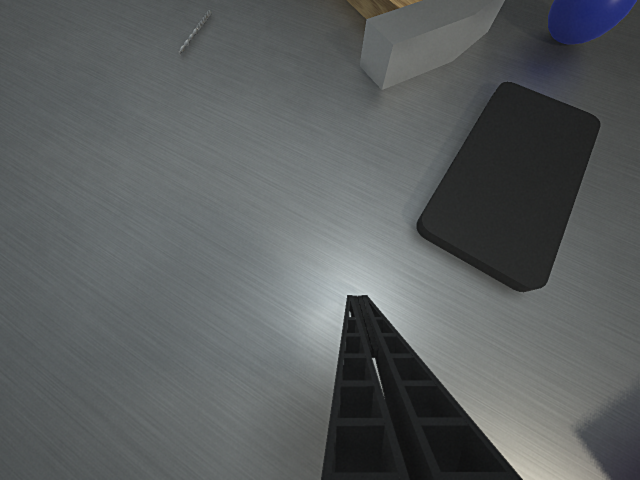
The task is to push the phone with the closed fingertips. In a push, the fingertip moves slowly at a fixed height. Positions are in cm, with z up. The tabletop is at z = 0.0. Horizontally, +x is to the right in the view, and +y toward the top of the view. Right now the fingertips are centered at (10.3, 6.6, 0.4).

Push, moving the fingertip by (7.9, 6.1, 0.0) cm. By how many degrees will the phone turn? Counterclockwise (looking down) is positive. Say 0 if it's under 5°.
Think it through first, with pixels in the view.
The push goes from (356, 298) to (487, 193).
In the view, it goes mostly right.
The center of mass is at (514, 170).
The push's line passes through the center of mass.
Pushing right, through the center of mass, slides it with almost no turn.
Answer: 0
